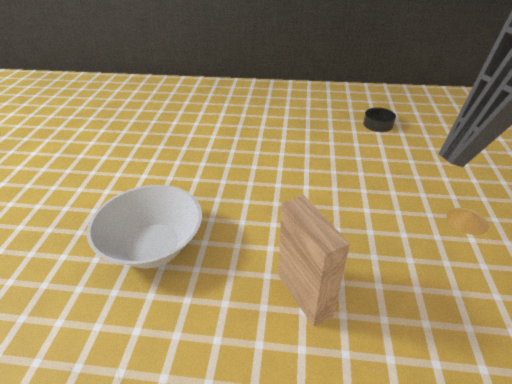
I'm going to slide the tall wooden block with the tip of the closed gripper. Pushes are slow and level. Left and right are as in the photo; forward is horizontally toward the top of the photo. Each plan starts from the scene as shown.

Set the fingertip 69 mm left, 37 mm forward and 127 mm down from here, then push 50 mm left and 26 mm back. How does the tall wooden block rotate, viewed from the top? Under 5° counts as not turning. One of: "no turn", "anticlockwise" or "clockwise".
anticlockwise

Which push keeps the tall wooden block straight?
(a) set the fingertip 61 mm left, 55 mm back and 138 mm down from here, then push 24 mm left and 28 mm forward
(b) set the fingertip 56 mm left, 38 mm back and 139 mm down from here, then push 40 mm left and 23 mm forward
(a)
